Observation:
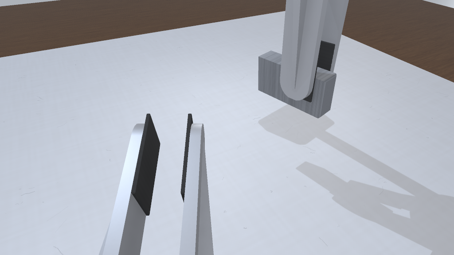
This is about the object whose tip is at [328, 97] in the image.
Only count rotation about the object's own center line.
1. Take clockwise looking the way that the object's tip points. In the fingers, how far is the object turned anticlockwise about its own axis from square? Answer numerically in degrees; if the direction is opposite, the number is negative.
-4.7
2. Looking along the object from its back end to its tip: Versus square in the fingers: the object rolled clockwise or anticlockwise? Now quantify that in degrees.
clockwise, 4.7°
